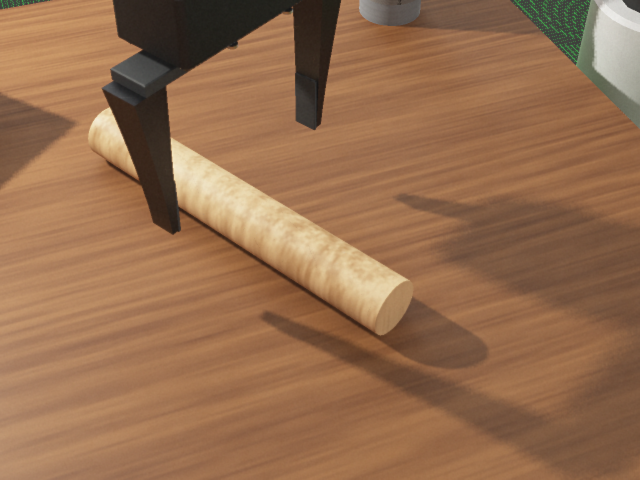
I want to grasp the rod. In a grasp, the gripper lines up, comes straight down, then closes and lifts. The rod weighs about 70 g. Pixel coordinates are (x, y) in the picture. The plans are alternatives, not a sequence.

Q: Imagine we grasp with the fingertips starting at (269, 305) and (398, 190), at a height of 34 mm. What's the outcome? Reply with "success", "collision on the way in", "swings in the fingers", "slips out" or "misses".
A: misses

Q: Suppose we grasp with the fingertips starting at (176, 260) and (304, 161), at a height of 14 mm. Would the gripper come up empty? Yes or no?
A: No

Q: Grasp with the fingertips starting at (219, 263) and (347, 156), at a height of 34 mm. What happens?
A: The fingers miss it, and close on air.

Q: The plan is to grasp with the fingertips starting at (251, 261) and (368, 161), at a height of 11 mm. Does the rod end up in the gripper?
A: Yes.

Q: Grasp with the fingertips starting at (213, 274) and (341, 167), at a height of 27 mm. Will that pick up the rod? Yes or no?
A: No

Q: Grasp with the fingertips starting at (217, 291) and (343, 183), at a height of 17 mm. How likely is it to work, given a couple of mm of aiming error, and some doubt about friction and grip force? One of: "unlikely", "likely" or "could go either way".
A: could go either way
